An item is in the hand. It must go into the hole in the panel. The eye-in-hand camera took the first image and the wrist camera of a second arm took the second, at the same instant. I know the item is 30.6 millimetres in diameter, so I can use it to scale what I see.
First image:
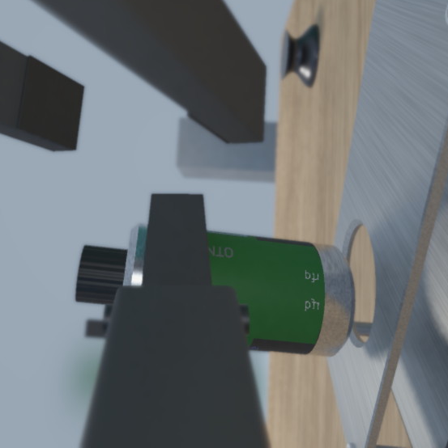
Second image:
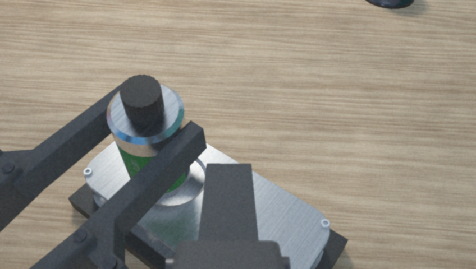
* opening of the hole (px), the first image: x=355, y=281
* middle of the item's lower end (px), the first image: x=334, y=299
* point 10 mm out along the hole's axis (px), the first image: x=320, y=278
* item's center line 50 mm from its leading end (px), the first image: x=159, y=281
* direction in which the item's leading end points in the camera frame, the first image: [0.99, 0.13, 0.09]
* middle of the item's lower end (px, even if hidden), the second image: x=161, y=173
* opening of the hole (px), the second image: x=173, y=177
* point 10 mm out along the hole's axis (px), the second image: x=171, y=166
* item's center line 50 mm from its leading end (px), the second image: x=148, y=121
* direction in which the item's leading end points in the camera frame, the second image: [-0.05, 0.51, 0.86]
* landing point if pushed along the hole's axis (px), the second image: x=162, y=180
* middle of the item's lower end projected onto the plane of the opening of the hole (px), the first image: x=357, y=301

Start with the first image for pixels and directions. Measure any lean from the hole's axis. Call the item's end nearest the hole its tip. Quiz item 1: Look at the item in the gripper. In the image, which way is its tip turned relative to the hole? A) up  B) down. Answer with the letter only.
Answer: B

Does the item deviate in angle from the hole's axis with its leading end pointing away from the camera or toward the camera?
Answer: away

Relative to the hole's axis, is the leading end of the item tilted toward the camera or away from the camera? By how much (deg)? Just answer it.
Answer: away, 10°

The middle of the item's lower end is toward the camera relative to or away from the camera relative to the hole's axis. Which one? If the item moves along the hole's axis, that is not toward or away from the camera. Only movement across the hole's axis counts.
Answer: toward

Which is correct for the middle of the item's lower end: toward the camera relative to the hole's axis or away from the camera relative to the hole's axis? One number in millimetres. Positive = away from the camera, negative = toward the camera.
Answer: -2.1
